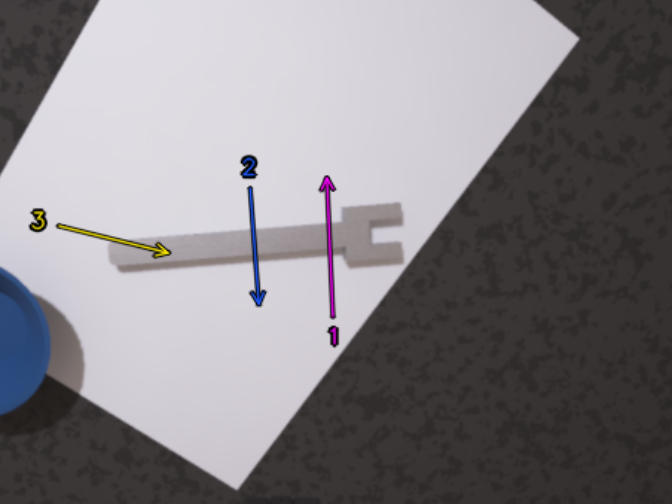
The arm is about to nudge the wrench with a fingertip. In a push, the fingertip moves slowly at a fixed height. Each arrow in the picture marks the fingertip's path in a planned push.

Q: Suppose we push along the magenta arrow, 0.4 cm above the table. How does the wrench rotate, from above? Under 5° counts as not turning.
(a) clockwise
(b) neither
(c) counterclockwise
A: c
